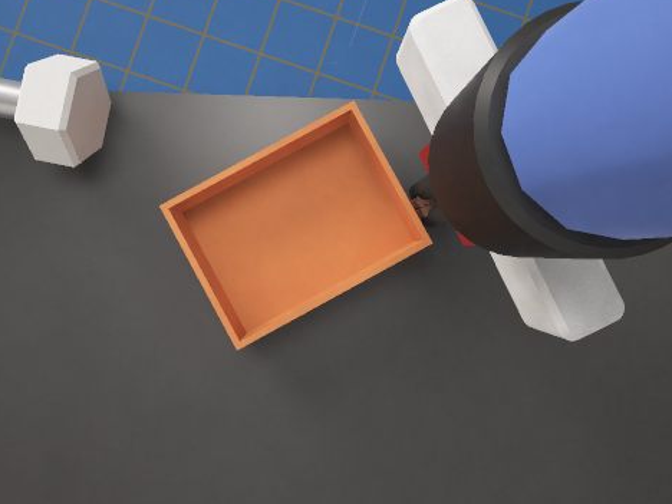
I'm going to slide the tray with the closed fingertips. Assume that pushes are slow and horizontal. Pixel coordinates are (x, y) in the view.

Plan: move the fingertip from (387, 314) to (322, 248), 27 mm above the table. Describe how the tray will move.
It slides along with almost no turn.
